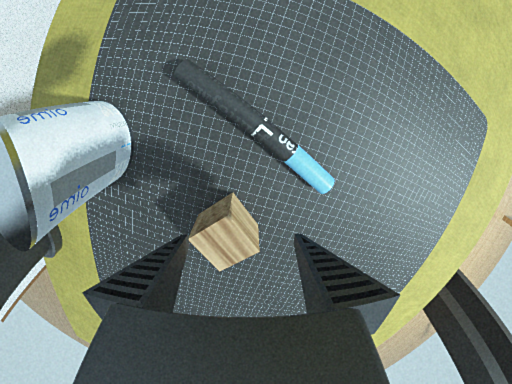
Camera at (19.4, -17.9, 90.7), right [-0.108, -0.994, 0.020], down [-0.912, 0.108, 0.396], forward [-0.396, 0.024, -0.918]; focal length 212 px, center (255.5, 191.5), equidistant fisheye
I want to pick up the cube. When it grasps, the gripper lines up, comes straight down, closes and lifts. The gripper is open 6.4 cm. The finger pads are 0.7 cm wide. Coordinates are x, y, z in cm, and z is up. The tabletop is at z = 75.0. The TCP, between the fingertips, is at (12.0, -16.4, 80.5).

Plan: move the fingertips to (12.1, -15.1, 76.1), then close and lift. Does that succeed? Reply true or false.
false

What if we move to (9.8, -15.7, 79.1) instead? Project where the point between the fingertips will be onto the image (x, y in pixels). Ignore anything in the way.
(237, 253)

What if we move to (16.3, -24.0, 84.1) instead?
(408, 181)

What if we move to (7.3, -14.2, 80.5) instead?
(221, 292)

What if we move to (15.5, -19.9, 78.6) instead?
(291, 167)

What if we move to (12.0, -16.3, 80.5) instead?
(240, 241)

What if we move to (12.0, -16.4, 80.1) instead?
(240, 236)

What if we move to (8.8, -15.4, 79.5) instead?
(234, 268)
